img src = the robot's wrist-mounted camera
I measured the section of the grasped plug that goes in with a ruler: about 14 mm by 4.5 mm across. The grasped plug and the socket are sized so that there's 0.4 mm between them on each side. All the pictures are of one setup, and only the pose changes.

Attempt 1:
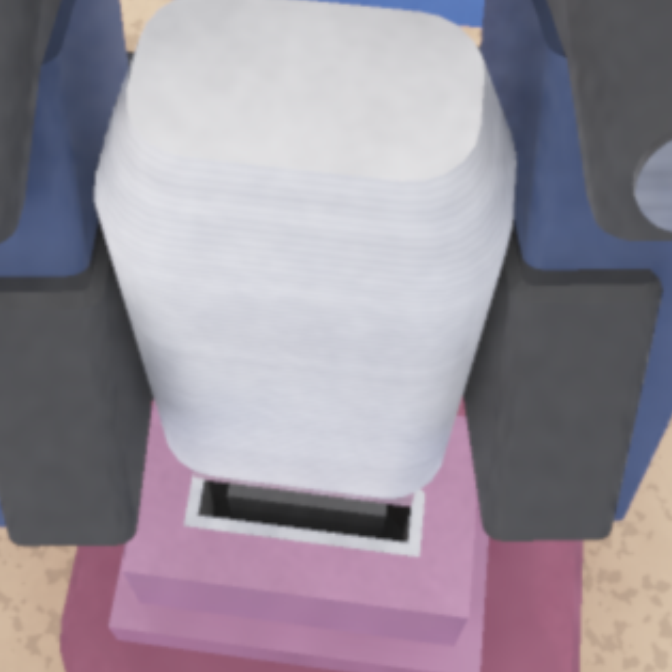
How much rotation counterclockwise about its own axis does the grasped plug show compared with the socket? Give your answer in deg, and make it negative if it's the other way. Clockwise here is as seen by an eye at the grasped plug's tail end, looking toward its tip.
0

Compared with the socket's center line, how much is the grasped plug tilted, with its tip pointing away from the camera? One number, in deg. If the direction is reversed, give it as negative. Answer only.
0

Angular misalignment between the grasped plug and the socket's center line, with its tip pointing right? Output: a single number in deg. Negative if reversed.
0
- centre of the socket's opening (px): (307, 493)
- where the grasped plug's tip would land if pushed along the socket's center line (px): (307, 493)

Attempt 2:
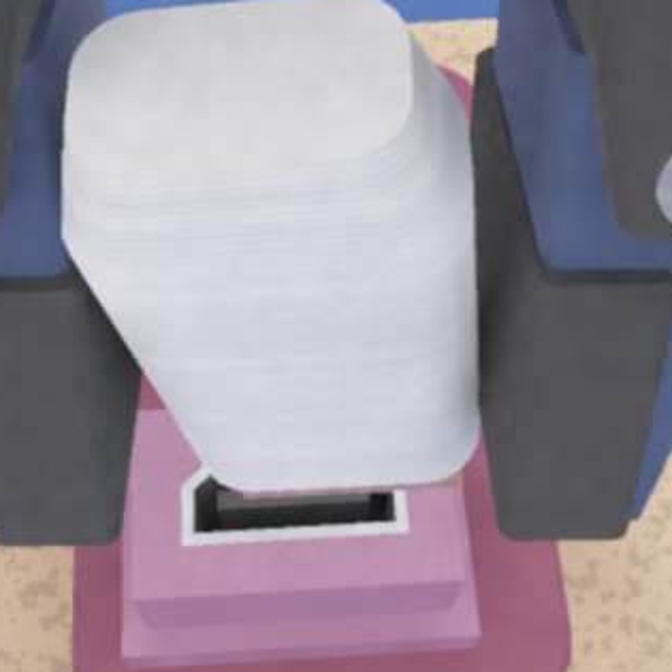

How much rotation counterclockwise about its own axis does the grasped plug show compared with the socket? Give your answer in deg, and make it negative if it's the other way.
-3

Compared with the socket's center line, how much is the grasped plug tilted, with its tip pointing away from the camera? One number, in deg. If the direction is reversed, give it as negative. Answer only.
0

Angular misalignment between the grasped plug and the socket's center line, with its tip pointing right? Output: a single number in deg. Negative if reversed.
+7
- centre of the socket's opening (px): (293, 492)
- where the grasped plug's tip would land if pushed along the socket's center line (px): (347, 511)

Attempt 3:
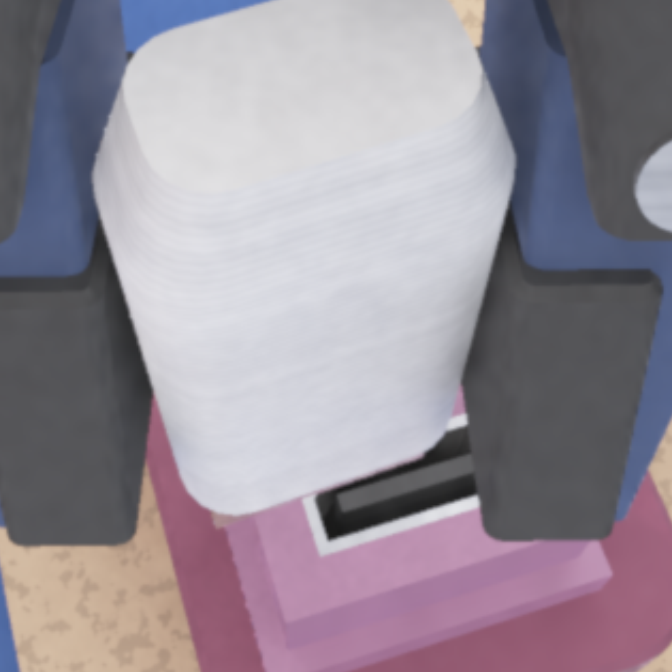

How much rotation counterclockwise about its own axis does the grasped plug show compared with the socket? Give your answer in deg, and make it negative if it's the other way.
+2

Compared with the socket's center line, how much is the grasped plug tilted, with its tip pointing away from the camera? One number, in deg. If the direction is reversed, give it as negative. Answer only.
0

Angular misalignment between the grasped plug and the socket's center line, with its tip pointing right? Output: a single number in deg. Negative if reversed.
0
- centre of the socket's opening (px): (413, 477)
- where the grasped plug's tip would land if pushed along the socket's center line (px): (309, 504)

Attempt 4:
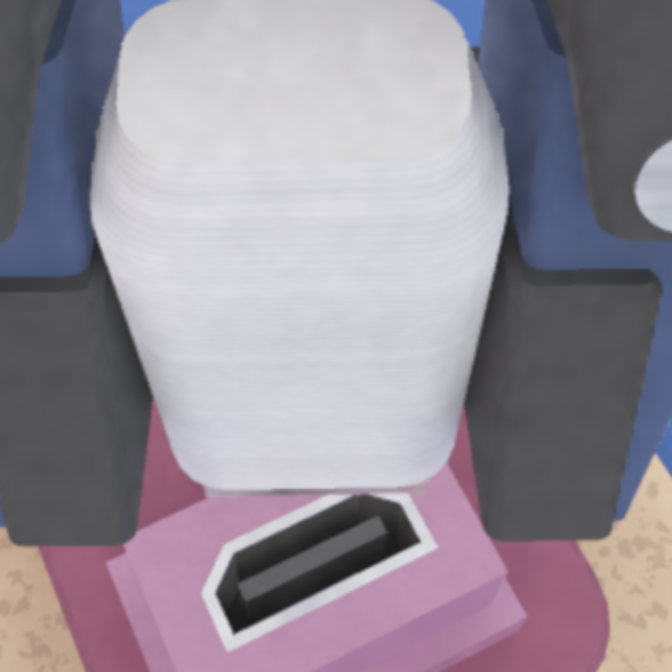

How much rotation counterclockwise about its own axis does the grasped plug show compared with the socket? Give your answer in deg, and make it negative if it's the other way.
-25

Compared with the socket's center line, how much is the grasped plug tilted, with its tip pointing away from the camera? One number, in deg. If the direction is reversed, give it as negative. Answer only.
0

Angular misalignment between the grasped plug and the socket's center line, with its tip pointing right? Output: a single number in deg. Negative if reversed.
+1
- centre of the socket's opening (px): (312, 555)
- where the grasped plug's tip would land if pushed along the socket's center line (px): (316, 510)

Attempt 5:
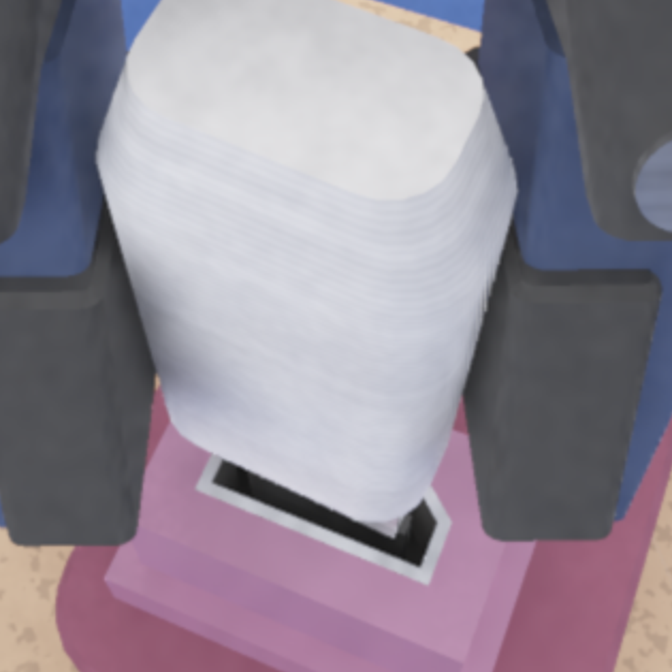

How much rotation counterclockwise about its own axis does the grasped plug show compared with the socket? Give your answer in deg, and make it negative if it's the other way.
-2

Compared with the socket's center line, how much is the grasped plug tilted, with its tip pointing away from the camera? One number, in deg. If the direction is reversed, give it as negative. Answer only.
+3

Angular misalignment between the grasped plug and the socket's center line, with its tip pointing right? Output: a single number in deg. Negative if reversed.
-1
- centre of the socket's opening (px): (329, 489)
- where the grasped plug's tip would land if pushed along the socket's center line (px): (309, 473)

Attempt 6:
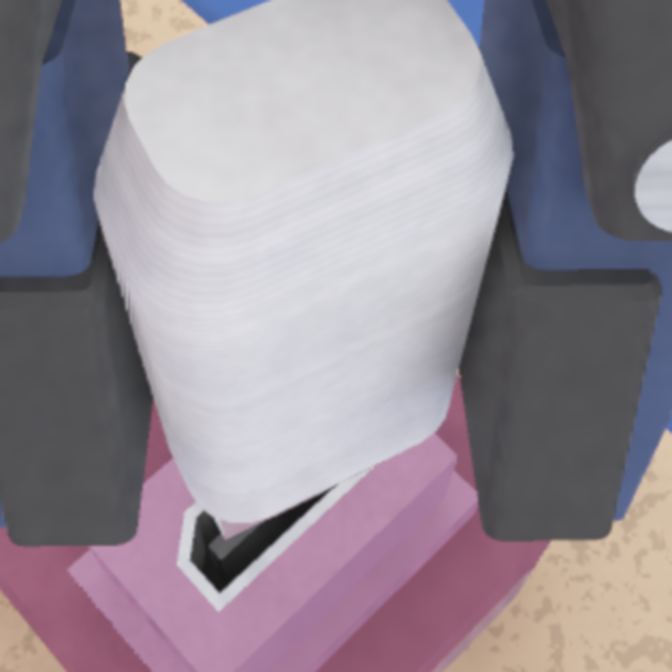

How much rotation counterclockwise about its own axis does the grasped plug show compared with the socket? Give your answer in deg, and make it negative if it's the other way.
-17

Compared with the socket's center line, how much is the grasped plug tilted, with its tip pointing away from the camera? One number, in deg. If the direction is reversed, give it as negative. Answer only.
0

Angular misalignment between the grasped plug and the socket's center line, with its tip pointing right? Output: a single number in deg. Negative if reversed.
0
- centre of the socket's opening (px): (272, 496)
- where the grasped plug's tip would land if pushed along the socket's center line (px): (309, 502)

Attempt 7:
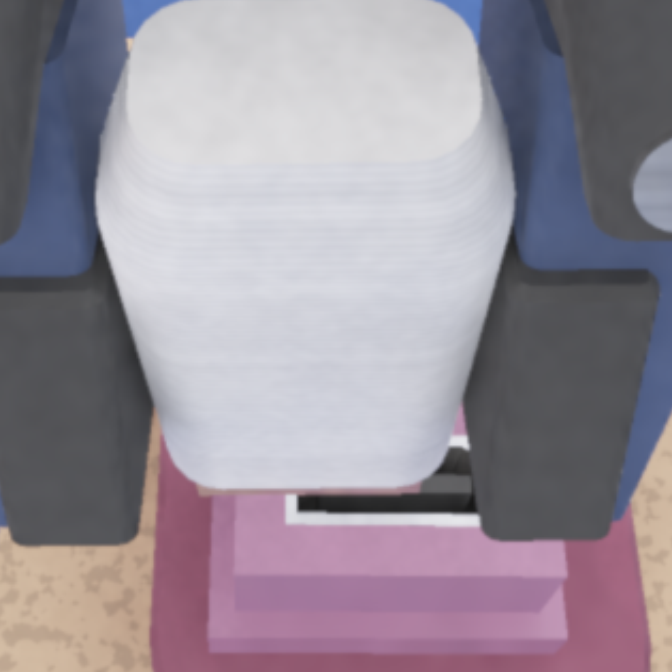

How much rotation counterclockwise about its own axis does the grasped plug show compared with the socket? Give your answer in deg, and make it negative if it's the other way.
0

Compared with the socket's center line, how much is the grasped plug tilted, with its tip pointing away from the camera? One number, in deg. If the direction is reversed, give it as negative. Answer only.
+3

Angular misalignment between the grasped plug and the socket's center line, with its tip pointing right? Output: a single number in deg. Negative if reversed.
+2
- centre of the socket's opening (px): (397, 479)
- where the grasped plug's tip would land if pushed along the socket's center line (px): (302, 514)

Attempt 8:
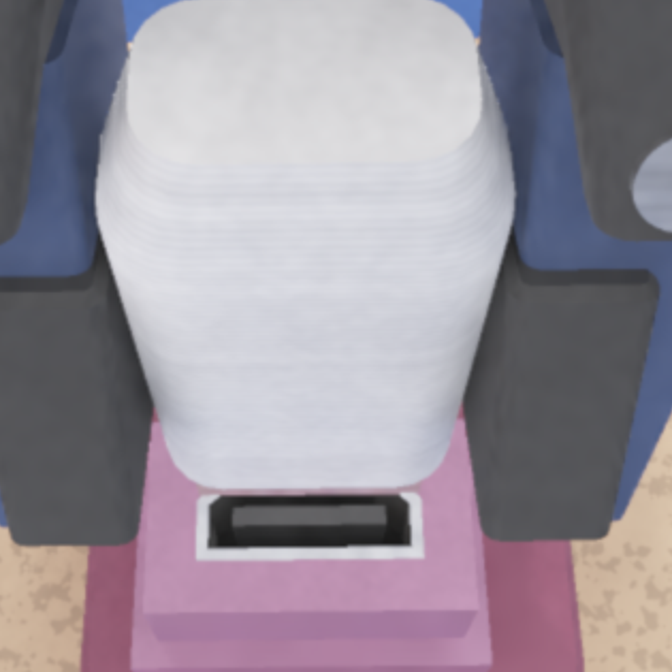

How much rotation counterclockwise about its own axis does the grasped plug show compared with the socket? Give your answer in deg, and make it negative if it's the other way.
0

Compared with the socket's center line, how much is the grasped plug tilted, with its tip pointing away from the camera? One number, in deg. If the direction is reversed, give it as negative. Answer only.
0

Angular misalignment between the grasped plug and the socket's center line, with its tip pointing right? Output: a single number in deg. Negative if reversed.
0
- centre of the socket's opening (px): (309, 512)
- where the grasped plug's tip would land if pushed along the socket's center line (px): (309, 512)
